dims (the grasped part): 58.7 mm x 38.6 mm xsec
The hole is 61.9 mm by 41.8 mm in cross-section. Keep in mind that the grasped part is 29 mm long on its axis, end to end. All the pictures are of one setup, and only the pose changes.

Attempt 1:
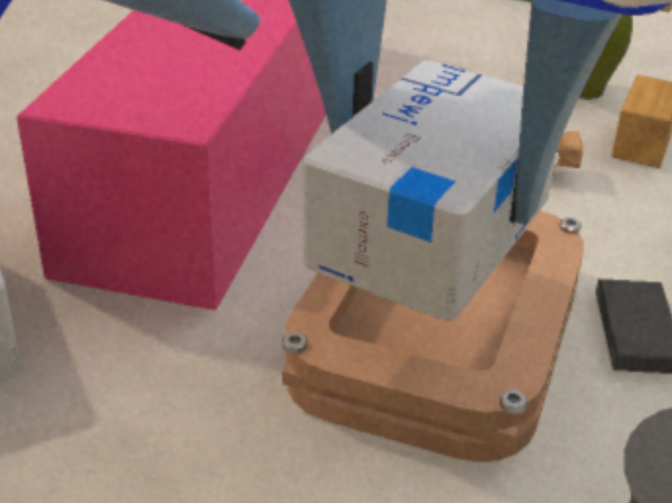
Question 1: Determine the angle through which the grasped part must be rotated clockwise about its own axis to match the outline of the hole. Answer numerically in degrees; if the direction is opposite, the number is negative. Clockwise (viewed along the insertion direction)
-10
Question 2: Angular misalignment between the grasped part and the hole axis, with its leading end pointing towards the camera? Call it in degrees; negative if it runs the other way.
0
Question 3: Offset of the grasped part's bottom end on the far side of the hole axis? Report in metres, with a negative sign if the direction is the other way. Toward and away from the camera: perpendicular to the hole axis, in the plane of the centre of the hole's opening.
-0.0124

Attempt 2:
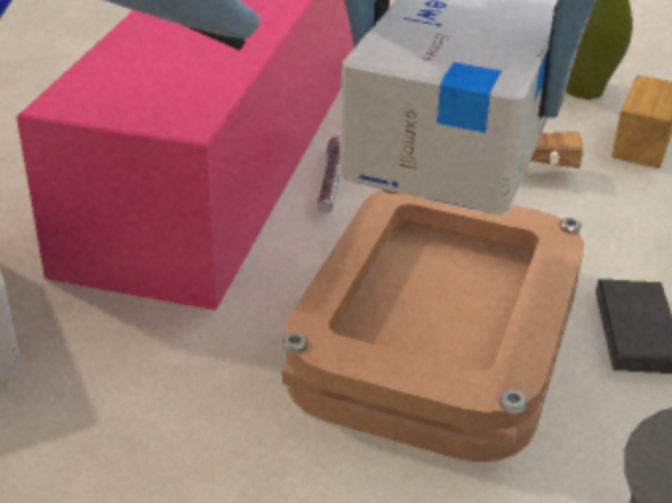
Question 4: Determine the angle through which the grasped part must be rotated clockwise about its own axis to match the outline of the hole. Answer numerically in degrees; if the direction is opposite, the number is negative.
0
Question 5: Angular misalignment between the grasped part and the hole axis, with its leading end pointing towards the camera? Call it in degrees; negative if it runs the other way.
0
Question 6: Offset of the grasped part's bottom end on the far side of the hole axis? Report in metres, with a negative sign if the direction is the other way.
0.0000

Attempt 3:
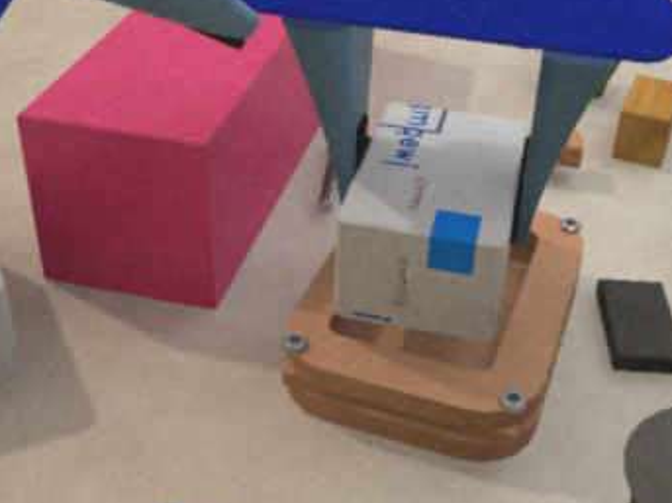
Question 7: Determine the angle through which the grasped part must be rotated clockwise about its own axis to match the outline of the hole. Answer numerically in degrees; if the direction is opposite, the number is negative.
7
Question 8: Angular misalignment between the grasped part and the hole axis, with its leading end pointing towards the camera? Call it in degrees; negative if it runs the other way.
0
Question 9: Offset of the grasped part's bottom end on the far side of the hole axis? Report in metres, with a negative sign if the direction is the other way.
0.0002

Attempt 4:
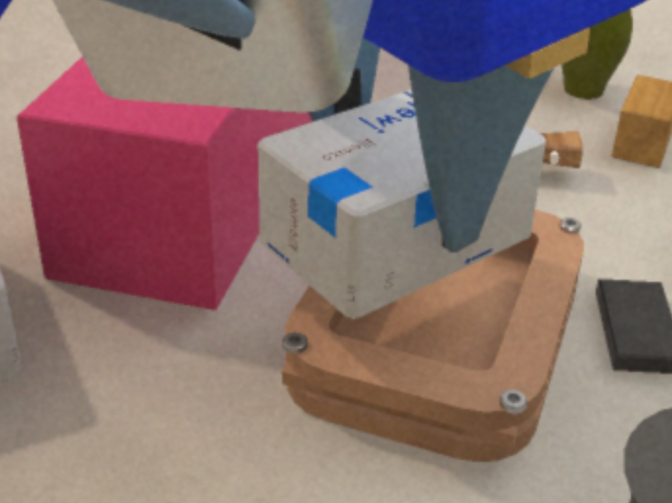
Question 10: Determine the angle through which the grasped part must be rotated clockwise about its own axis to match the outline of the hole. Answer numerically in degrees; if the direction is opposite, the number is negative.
-32
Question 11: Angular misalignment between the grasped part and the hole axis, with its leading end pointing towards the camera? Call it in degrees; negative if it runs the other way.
1
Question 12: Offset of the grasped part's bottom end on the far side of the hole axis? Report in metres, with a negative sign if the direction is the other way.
-0.0063

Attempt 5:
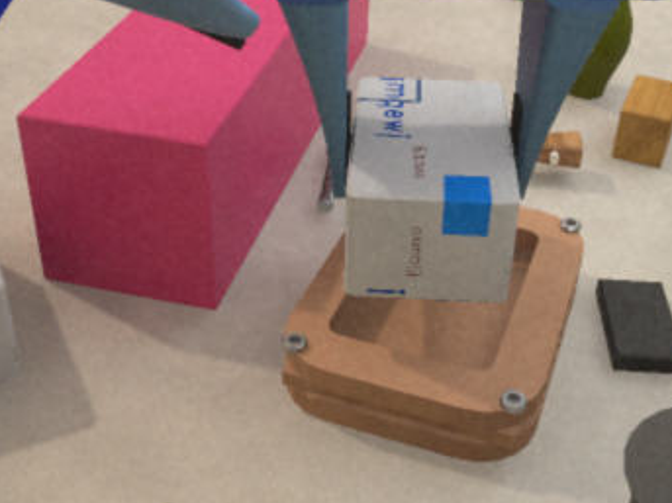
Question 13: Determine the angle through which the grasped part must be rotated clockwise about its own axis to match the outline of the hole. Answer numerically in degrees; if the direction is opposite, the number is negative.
17
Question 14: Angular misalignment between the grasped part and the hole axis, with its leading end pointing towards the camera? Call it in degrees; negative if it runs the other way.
0
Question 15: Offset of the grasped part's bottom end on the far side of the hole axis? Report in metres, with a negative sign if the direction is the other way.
0.0025

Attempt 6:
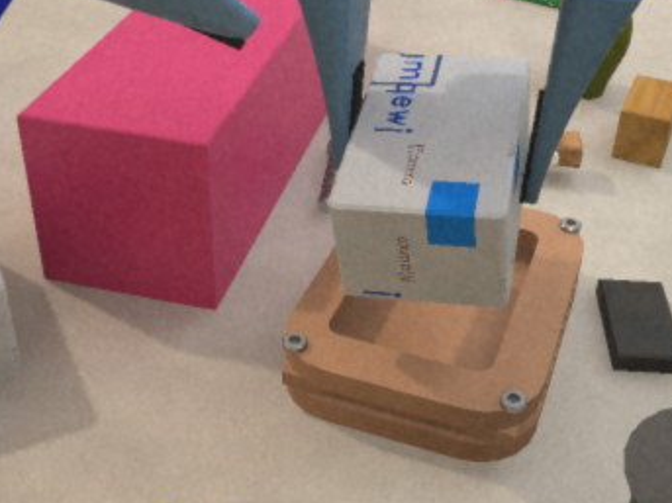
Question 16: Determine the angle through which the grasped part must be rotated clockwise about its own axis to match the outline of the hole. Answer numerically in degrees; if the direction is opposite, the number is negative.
7
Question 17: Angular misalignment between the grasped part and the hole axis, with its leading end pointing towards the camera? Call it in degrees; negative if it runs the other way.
-9
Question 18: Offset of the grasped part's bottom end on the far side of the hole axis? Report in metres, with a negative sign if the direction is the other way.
-0.0027

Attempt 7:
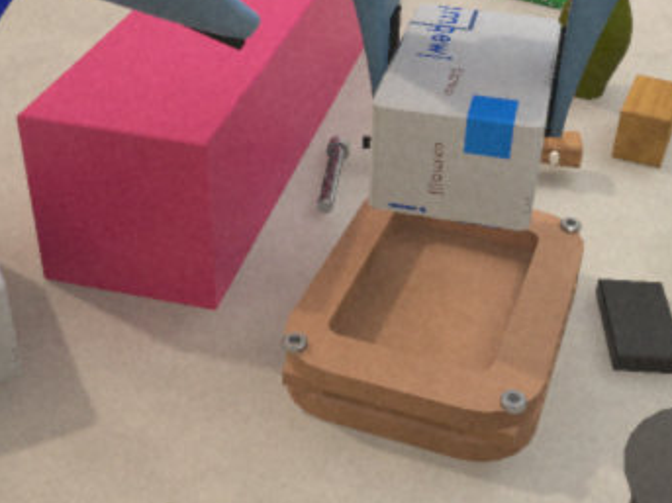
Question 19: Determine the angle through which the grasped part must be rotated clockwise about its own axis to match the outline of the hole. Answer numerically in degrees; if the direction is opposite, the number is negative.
7
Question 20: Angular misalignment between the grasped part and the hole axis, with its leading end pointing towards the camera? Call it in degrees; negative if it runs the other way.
0
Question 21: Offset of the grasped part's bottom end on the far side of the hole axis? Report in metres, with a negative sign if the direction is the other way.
0.0137
